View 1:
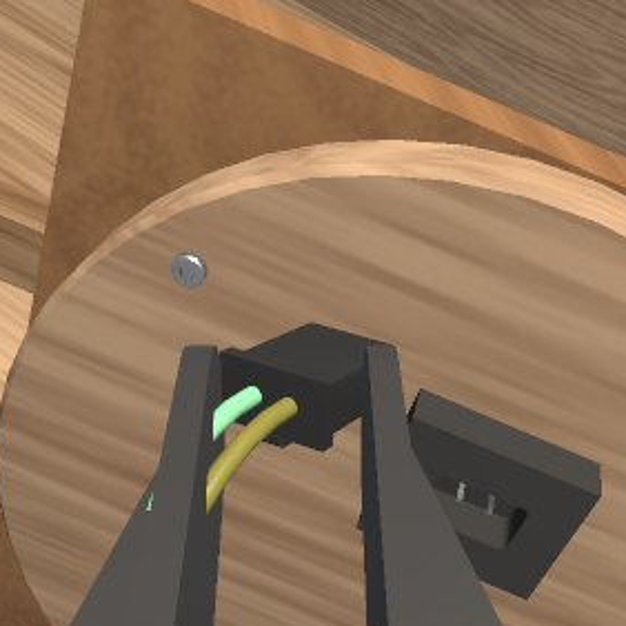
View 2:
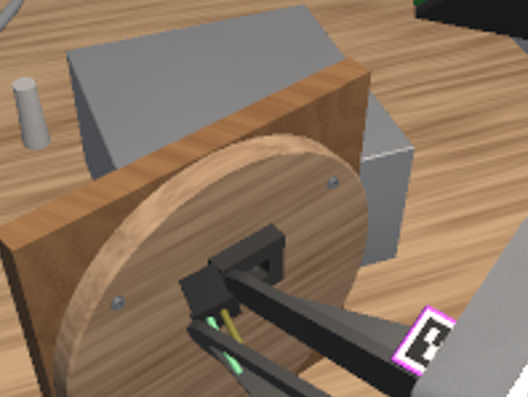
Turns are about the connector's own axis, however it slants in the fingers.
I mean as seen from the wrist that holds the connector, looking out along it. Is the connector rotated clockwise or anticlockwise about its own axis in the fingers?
clockwise
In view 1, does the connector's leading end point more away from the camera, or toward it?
away
